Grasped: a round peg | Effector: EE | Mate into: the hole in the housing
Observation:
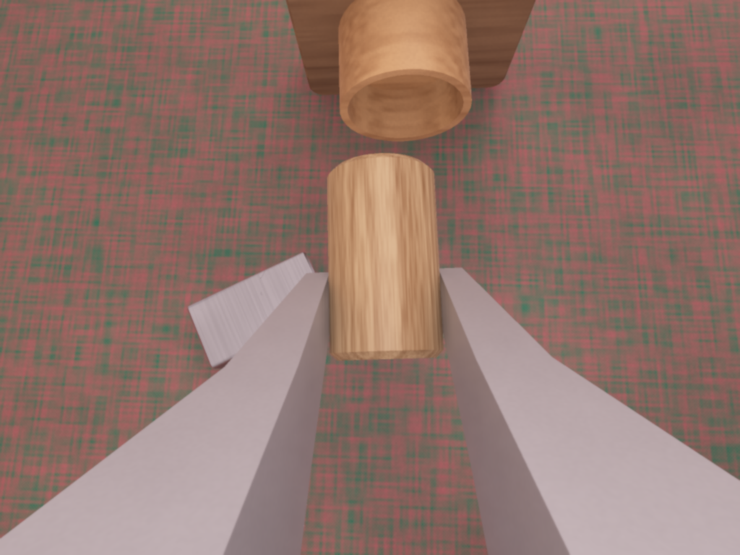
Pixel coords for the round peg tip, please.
(380, 173)
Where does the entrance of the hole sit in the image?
(405, 109)
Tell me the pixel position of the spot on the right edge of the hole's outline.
(463, 106)
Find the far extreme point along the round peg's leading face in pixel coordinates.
(382, 189)
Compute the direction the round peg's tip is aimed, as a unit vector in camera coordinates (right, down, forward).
[-0.03, -0.98, 0.17]
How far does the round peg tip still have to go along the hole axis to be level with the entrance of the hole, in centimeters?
1.97 cm
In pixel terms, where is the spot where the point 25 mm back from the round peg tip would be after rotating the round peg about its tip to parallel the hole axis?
(383, 255)
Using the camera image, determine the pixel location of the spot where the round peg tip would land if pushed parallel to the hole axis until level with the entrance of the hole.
(378, 112)
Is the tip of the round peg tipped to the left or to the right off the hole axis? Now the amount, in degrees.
0 deg
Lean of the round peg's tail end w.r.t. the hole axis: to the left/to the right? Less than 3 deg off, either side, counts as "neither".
neither
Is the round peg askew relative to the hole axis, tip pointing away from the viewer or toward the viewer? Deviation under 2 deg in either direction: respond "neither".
neither
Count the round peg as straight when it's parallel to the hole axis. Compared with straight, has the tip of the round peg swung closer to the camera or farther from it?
closer
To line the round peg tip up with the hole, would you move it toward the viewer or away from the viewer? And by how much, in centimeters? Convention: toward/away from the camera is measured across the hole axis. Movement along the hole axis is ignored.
0.03 cm toward
